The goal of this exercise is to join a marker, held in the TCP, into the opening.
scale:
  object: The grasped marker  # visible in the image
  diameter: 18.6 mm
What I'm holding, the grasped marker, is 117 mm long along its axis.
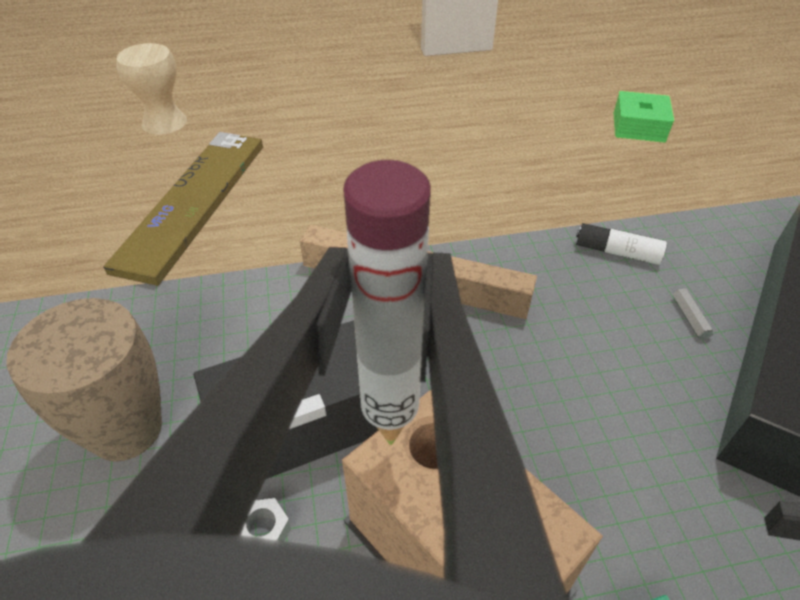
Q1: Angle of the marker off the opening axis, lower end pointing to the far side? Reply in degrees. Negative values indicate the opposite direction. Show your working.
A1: Lower end at [390, 442]
50 mm back along its center line: [389, 363]
If it were straight, that would be at [389, 356]
The difference has a component of 6.4 px to the near side
At about 2.72 px/mm, that's 6.4 / 2.72 = 2.4 mm
Its top leans asin(2.4 / 50) = 3° that way, so its lower end points to the far side
So: 3
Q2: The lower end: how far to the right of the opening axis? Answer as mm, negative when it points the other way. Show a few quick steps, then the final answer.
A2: Lower end at [390, 442], opening at [435, 442]
Gap along the axis ≈ 7.0 mm
Pushed straight in, it lands at [391, 452]
Its miss has a component of 43.6 px left
Scale that way ≈ 2.73 px/mm
Offset = 43.6 / 2.73 = 16.0 mm
So: -16.0
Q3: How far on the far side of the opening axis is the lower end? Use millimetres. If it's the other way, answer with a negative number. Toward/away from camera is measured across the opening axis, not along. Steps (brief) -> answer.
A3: Lower end at [390, 442], opening at [435, 442]
Gap along the axis ≈ 7.0 mm
Pushed straight in, it lands at [391, 452]
Its miss has a component of 11.5 px to the near side
Scale that way ≈ 2.45 px/mm
Offset = 11.5 / 2.45 = 4.7 mm
So: -4.7
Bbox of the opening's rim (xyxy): [408, 420, 461, 466]
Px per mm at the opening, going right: 2.7
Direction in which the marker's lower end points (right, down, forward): [0.00, 0.64, 0.77]
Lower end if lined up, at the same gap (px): [435, 432]
